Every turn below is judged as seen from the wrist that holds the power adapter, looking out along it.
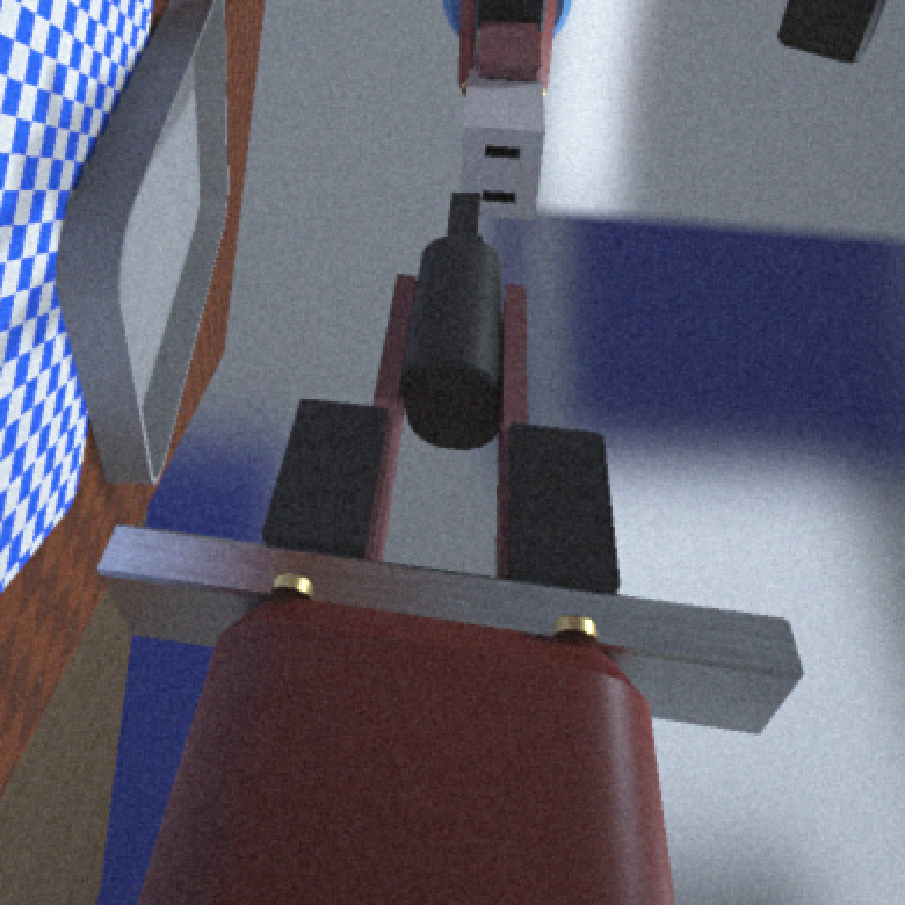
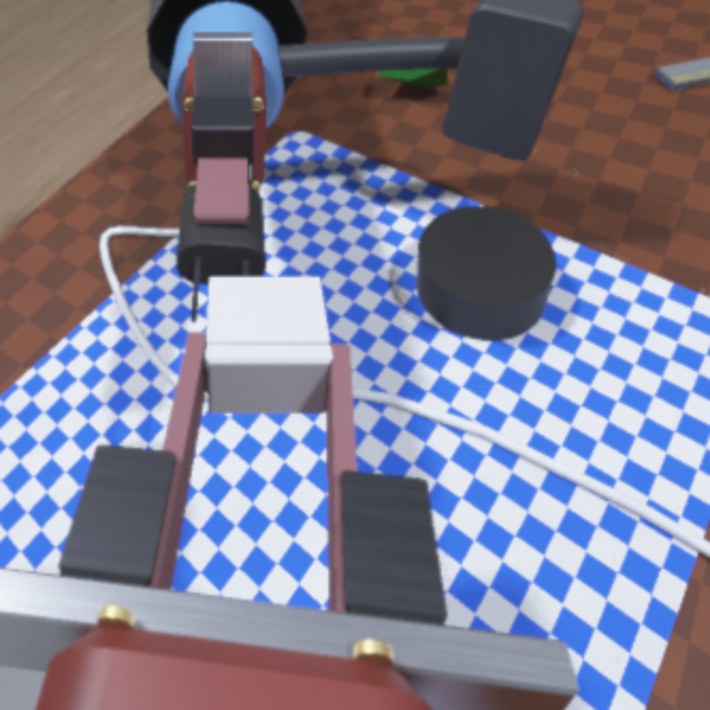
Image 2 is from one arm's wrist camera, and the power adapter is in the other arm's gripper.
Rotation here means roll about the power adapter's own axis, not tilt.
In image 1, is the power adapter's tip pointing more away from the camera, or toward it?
Away
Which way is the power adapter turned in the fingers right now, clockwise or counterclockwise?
Counterclockwise
